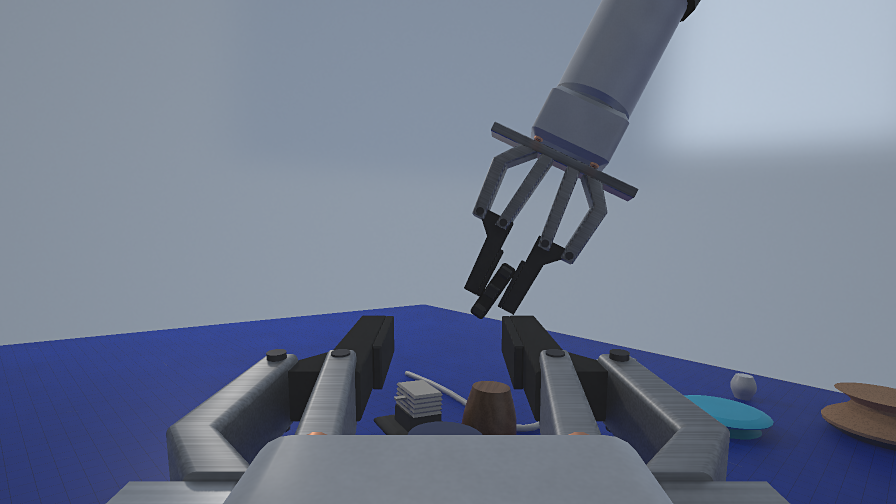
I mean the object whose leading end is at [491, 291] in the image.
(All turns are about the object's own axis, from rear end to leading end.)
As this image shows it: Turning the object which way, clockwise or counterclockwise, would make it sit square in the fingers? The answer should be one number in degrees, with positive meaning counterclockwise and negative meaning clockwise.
7
